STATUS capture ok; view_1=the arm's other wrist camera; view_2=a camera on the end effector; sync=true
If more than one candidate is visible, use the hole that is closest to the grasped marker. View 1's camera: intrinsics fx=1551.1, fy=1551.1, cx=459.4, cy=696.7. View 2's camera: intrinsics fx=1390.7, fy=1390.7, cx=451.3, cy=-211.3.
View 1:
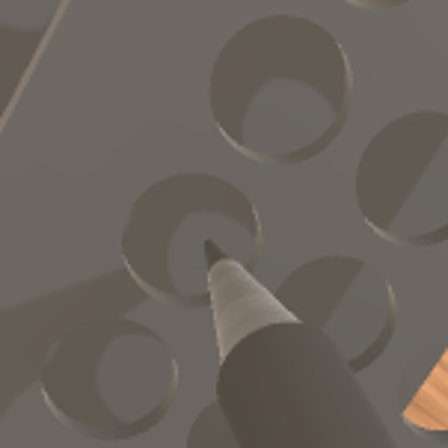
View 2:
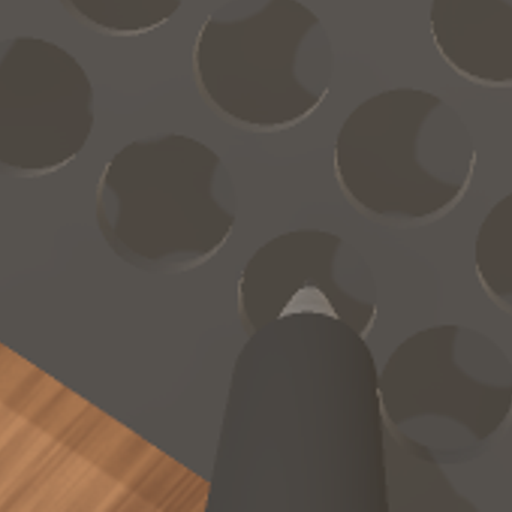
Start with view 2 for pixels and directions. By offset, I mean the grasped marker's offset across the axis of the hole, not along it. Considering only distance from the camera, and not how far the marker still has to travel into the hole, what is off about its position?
It is too close to the camera
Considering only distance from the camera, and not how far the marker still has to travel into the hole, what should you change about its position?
Move it farther from the camera
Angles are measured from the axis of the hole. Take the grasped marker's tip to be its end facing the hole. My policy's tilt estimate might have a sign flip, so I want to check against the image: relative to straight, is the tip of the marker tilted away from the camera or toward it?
The tip is tilted away from the camera.
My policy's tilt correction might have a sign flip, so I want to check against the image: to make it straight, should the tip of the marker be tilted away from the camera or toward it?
The tip should be tilted toward the camera.
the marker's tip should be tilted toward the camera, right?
yes
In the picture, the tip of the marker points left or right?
left
